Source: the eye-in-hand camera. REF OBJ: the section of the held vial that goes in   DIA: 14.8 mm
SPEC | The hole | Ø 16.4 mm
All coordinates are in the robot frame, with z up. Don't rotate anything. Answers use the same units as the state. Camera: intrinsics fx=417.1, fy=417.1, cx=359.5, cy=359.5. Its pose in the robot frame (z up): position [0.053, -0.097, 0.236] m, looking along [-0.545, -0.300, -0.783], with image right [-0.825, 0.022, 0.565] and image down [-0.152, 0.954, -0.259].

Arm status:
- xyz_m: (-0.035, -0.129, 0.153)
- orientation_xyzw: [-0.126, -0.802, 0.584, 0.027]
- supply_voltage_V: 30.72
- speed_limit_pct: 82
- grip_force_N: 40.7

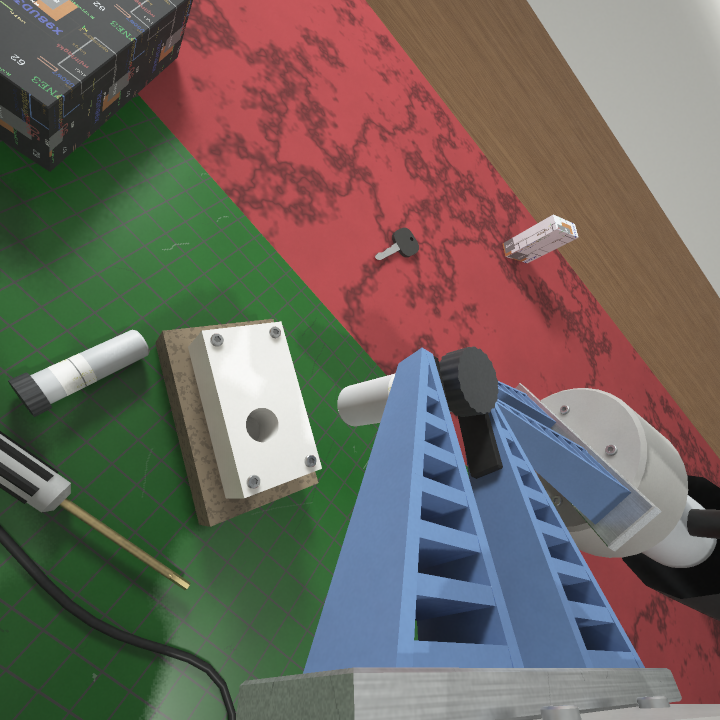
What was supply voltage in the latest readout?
30.72 V

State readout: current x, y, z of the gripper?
(-0.035, -0.129, 0.153)
